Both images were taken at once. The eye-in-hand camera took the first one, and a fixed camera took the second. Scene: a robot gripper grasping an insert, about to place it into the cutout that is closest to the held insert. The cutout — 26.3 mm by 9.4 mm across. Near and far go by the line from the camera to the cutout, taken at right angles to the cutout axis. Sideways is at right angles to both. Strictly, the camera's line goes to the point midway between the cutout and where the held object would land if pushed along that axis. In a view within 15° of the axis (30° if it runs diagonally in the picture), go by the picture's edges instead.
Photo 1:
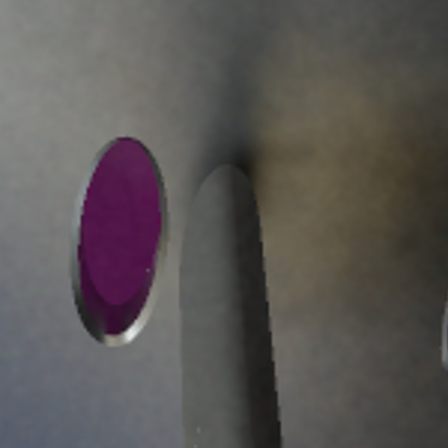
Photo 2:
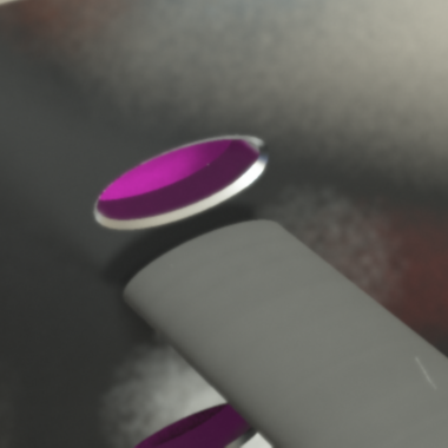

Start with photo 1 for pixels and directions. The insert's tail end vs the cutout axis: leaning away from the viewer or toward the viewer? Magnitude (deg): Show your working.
If it were straight, the insert would be seen about 34° from end-on
It's seen about 34° from end-on
Its tail end leans 34 - 34 = 0°
=> 0 degrees
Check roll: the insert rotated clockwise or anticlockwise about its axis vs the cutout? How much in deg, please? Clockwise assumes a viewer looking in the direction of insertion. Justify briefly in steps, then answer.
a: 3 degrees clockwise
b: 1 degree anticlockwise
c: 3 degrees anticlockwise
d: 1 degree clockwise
Across its leading end, its midline runs from (180, 265) to (259, 269)
Matched to the cutout, that would run from (180, 264) to (259, 271)
So it's rolled about 3° anticlockwise
=> c
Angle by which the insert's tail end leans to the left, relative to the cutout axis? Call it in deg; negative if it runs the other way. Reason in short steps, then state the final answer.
Leading end at (219, 267)
20 mm back along its center line: (226, 377)
If it were straight, that would be at (217, 376)
The difference has a component of 8.6 px to the right
At about 9.56 px/mm, that's 8.6 / 9.56 = 0.9 mm
Its tail end leans asin(0.9 / 20) = 3° that way, so its leading end points to the left
=> -3
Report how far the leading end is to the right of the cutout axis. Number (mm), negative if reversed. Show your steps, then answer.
Leading end at (219, 267), cutout at (118, 248)
Gap along the axis ≈ 2.9 mm
Pushed straight in, it lands at (220, 253)
Its miss has a component of 101.5 px to the right
Scale that way ≈ 8.65 px/mm
Offset = 101.5 / 8.65 = 11.7 mm
=> 11.7
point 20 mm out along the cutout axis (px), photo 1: (107, 354)
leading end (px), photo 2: (204, 262)
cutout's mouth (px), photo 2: (183, 181)
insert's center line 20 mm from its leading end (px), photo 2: (289, 337)
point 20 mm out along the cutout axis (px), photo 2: (269, 246)
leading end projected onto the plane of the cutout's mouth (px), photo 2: (192, 252)
